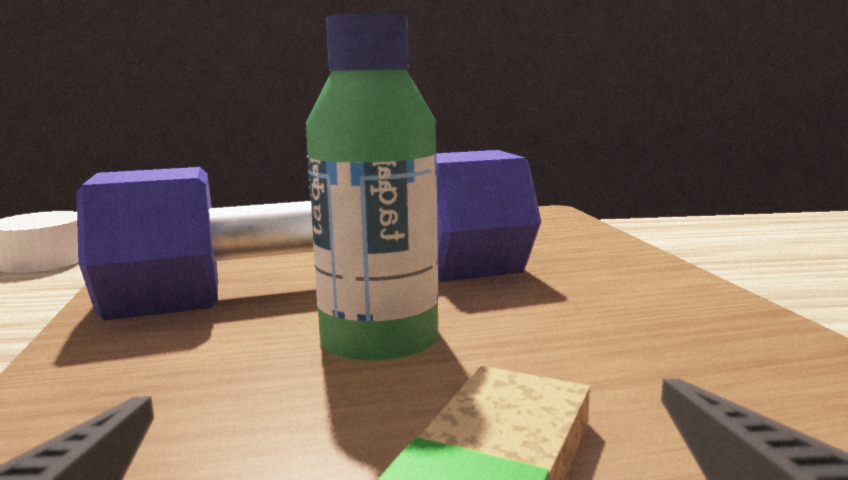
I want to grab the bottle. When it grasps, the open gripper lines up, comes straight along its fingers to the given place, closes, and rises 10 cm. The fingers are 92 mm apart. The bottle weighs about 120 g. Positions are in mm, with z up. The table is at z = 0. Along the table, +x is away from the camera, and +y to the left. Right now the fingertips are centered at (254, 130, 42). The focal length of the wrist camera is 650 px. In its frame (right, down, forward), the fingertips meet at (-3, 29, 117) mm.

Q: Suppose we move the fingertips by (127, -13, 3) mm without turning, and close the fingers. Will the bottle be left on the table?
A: Yes

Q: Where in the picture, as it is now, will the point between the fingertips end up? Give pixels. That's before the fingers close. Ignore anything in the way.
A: (453, 221)

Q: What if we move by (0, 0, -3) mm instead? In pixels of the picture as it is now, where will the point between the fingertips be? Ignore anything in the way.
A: (410, 412)

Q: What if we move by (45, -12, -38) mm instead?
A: (462, 443)

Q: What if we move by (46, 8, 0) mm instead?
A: (381, 309)

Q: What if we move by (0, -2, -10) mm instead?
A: (422, 448)
